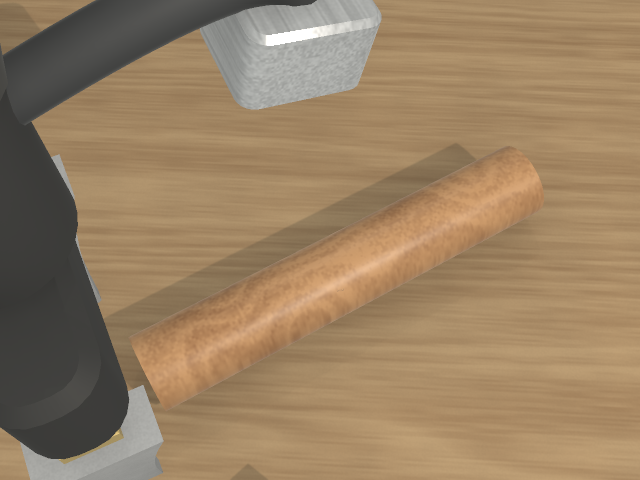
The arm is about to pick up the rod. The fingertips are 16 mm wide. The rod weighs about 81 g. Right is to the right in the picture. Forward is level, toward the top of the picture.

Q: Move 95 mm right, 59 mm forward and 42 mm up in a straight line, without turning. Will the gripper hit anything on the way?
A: No
